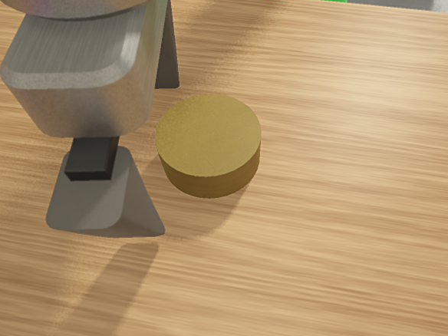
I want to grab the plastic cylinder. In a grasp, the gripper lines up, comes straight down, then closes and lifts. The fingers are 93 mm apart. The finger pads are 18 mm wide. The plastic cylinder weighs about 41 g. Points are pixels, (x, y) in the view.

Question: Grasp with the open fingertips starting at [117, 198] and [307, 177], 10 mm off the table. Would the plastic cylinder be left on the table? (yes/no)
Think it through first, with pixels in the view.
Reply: Way in: clear.
The fingers overlap it by 11 mm from their tips.
They meet a corner or a slope.
That's too steep for friction to hold.
Answer: yes
